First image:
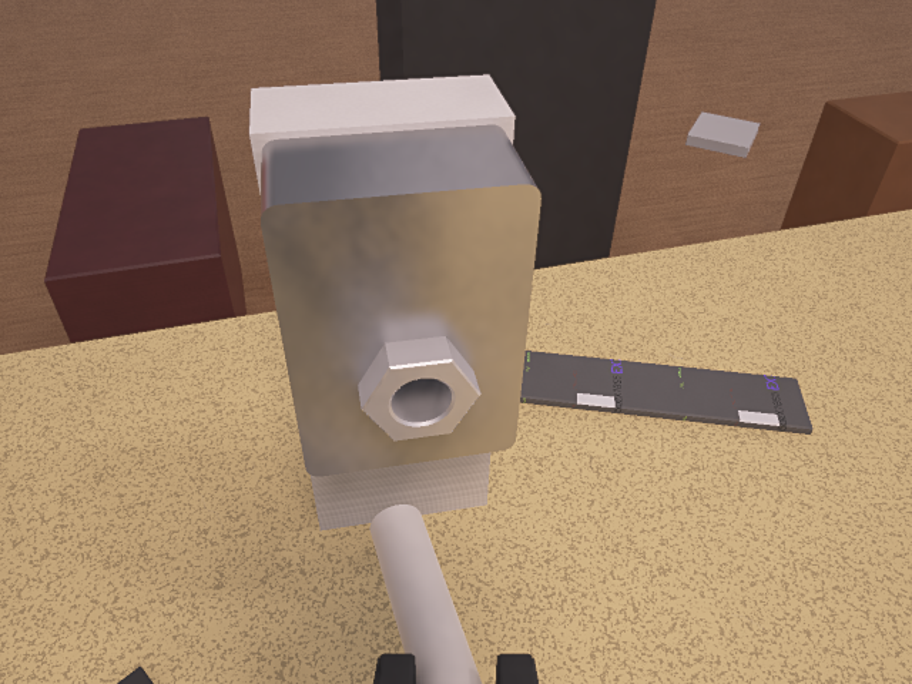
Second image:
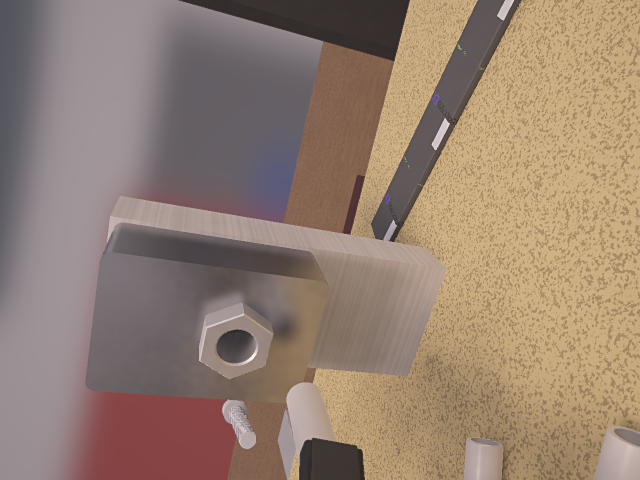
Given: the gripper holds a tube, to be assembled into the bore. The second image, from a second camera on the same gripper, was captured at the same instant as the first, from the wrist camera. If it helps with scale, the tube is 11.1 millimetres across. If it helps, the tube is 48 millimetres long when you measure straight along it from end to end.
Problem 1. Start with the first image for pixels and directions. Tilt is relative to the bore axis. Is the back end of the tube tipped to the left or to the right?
right
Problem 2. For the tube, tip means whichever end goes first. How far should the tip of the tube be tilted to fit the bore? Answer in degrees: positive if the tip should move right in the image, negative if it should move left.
+7°
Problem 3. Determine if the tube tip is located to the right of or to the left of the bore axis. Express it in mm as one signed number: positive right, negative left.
-10
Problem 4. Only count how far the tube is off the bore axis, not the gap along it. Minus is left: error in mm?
-10 mm
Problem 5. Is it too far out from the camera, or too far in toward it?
Too far out from the camera, 21 mm.
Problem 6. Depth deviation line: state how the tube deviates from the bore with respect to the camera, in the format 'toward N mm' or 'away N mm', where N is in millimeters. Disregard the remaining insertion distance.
away 21 mm
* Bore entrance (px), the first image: (422, 403)
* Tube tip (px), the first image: (395, 523)
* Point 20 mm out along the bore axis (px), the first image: (439, 479)
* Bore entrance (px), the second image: (236, 347)
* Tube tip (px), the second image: (304, 398)
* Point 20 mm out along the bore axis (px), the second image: (241, 388)
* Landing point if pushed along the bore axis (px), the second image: (297, 374)
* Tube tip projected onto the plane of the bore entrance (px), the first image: (388, 477)
